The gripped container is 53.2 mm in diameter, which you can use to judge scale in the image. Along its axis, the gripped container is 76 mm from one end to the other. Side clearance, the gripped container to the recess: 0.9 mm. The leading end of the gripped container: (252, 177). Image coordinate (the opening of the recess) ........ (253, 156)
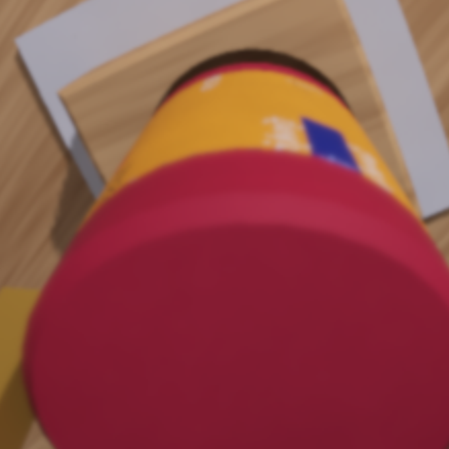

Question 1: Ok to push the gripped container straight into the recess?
Yes. It's lined up and straight, so push it straight in.

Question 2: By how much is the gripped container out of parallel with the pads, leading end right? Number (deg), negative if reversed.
0
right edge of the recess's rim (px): (359, 156)
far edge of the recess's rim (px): (252, 251)
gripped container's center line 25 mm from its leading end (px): (252, 224)
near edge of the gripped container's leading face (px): (253, 71)
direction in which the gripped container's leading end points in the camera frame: [0.00, -0.31, 0.95]
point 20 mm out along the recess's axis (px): (253, 184)
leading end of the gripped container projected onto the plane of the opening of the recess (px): (253, 156)
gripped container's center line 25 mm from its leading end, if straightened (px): (252, 224)
